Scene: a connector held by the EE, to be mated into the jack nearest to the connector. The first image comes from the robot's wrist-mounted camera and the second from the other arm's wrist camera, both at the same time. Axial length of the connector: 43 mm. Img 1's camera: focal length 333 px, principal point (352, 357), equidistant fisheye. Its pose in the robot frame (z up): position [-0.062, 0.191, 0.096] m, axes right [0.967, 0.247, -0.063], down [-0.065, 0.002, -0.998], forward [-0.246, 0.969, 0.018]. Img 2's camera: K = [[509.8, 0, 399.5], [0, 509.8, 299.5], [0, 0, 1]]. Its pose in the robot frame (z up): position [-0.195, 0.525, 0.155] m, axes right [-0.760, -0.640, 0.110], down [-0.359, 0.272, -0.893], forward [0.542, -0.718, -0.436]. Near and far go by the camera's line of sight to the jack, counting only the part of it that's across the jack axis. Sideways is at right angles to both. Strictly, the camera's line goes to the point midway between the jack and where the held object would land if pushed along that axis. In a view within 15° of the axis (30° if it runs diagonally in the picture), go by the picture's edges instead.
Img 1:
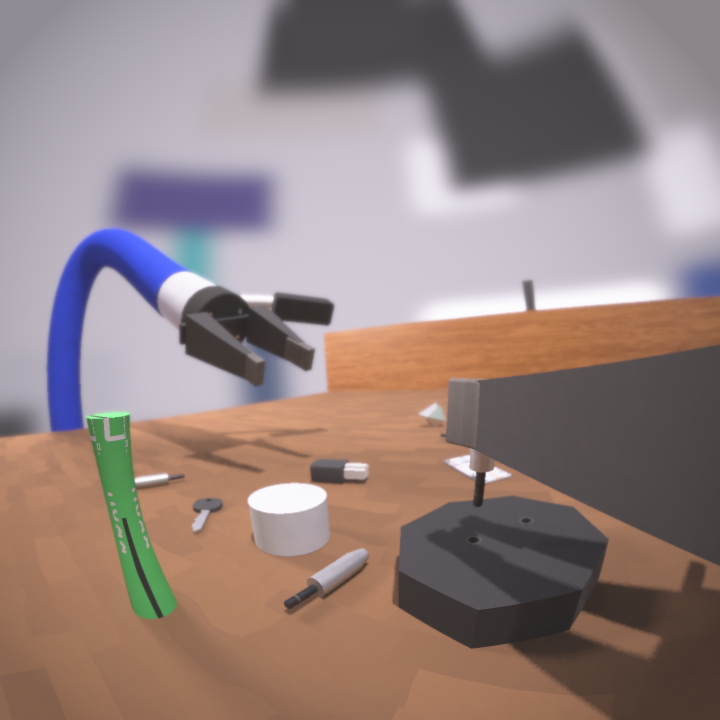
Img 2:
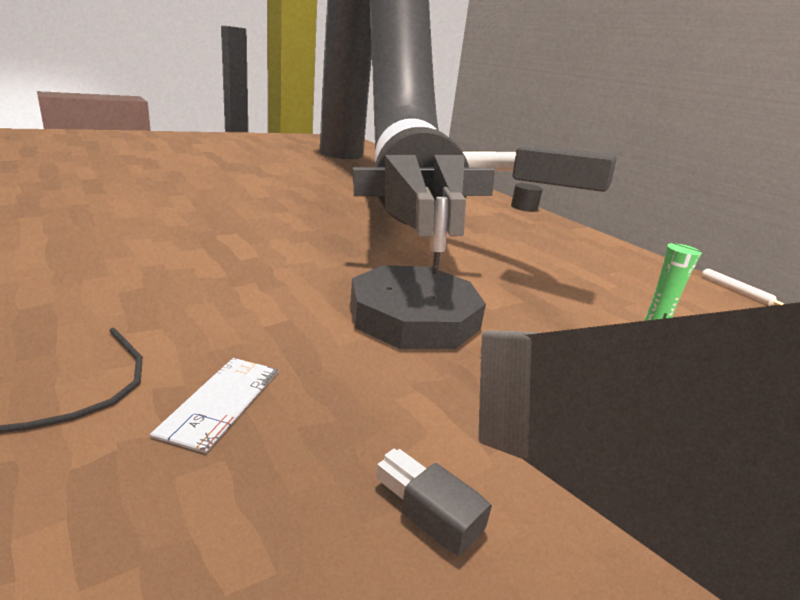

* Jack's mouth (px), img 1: (473, 540)
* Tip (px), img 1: (477, 505)
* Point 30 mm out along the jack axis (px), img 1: (477, 464)
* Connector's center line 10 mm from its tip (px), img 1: (480, 479)
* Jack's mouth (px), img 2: (431, 297)
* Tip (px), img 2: (435, 273)
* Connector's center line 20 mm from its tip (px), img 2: (438, 239)
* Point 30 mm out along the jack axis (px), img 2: (439, 248)
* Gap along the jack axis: 15 mm
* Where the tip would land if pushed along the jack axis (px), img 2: (431, 296)
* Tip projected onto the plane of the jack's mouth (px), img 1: (475, 540)
